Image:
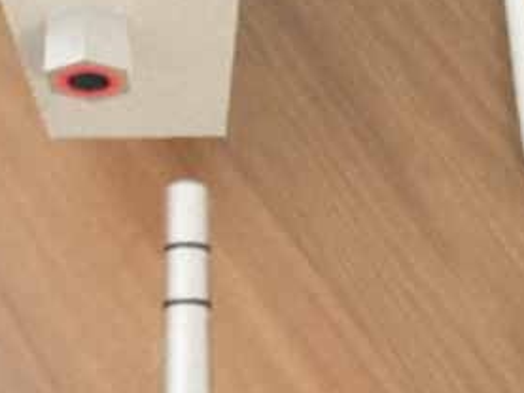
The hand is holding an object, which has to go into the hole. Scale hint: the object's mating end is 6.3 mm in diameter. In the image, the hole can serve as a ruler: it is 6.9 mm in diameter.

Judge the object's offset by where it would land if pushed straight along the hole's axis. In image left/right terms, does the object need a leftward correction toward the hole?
Yes
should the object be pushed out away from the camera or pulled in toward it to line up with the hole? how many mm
pushed out away from the camera, 6 mm
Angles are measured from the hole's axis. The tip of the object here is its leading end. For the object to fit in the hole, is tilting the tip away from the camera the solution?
No
